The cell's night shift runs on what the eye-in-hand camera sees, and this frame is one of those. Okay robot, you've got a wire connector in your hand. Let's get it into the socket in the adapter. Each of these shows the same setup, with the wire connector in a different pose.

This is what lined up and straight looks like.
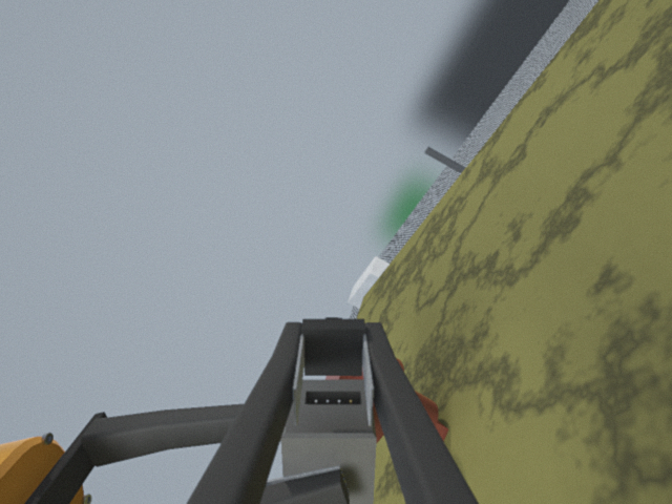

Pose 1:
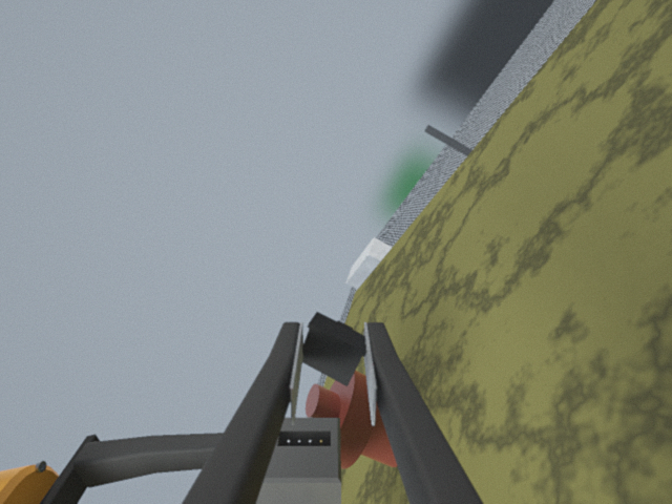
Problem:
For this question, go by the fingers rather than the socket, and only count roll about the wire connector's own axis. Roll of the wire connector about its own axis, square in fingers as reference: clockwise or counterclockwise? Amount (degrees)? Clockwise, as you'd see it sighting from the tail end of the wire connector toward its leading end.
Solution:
22° clockwise

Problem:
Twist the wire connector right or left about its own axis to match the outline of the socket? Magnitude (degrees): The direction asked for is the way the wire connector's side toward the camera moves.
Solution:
20° right

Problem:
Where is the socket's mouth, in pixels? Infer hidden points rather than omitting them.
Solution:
(304, 438)

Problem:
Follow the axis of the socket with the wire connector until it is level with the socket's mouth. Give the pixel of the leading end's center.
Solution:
(325, 435)

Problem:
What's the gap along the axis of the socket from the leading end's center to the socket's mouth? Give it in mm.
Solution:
32.7 mm

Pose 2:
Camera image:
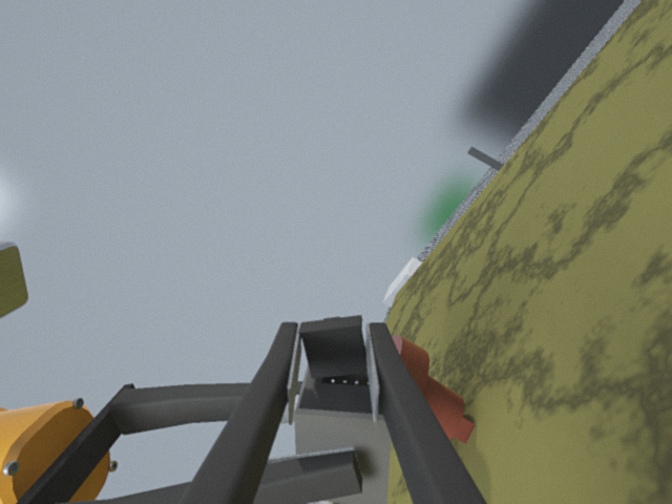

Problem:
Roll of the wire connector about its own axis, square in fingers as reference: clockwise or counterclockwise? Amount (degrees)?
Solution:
6° clockwise

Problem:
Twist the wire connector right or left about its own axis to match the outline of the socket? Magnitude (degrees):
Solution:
0°

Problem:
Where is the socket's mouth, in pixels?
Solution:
(350, 378)

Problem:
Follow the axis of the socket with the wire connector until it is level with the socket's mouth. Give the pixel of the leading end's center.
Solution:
(340, 377)

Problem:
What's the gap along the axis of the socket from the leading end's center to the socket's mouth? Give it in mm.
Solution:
3.0 mm

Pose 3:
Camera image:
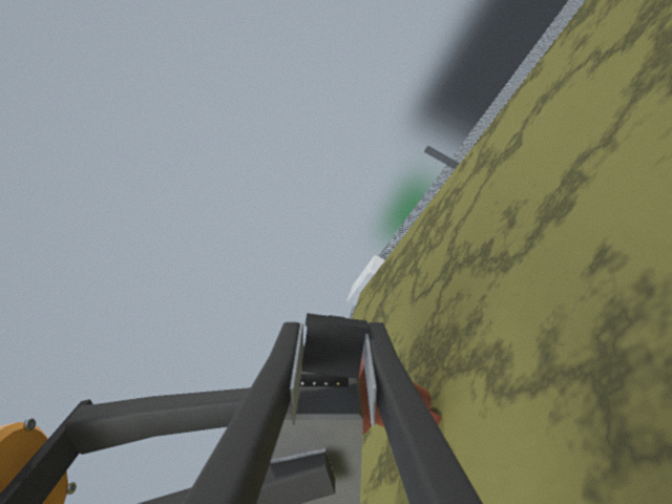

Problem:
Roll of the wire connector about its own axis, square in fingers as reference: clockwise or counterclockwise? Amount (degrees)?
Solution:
1° counterclockwise

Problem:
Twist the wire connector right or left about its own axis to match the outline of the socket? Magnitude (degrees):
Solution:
0°

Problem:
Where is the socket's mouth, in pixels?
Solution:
(320, 380)

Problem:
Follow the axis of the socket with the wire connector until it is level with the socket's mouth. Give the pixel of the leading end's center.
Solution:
(329, 380)

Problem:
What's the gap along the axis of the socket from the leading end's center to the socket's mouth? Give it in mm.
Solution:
4.1 mm

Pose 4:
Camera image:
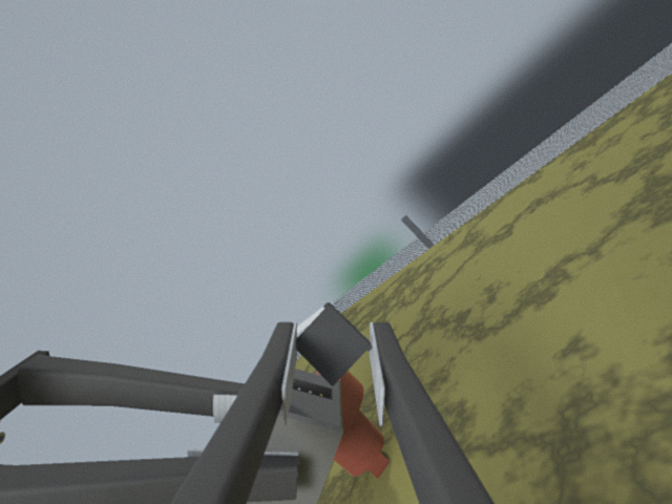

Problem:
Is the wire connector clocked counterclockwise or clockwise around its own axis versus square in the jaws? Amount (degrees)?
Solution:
11° clockwise

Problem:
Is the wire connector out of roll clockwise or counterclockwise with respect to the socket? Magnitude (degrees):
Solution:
19° clockwise

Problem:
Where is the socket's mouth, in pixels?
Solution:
(305, 386)

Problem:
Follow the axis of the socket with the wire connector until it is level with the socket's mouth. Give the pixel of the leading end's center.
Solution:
(302, 394)

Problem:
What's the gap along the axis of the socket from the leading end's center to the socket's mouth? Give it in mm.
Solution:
12.4 mm

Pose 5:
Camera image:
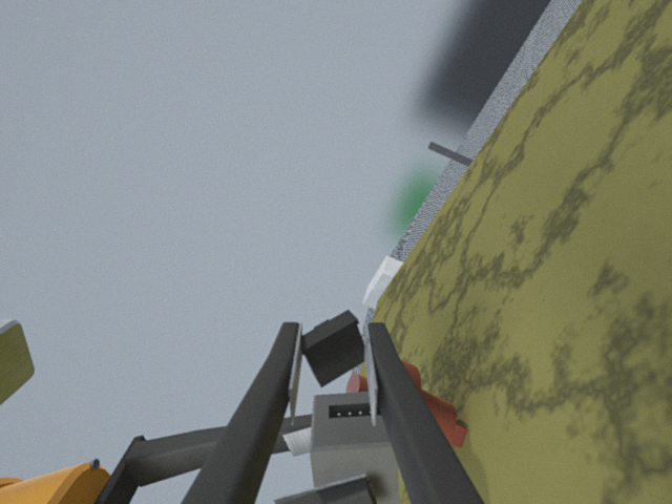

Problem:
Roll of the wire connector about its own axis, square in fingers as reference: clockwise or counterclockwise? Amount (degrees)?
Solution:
26° counterclockwise

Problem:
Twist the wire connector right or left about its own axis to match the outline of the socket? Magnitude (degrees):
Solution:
24° left

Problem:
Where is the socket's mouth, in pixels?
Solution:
(354, 410)

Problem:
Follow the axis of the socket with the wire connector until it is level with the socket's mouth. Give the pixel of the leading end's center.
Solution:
(346, 421)

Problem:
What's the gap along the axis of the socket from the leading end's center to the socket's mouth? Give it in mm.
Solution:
23.6 mm

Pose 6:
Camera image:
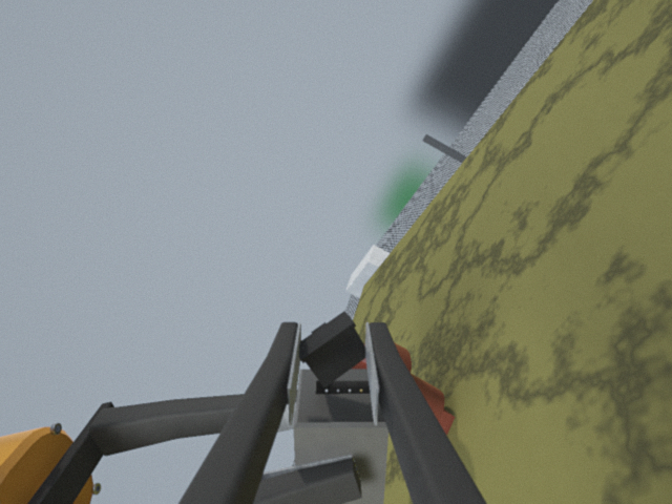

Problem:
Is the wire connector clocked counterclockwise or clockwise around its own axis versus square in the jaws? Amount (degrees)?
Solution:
27° counterclockwise

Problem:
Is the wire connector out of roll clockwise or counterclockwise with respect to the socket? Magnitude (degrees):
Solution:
23° counterclockwise

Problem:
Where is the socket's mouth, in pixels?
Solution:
(343, 387)

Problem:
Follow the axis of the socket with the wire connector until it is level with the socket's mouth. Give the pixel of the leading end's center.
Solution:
(343, 382)

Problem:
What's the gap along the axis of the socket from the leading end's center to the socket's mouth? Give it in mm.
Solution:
7.5 mm
